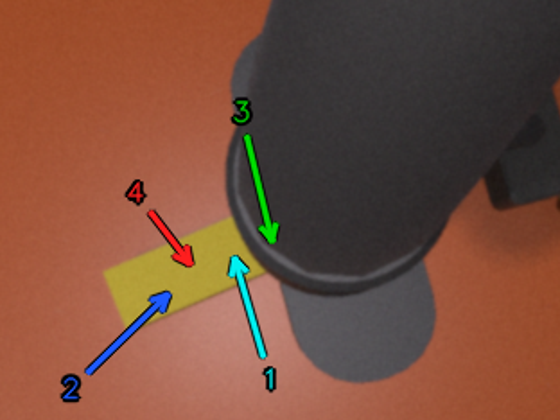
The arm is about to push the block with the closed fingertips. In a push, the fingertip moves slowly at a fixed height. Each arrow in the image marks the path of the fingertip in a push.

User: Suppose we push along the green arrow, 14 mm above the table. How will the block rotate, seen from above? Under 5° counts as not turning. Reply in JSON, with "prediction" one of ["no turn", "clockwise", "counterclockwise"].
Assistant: {"prediction": "clockwise"}
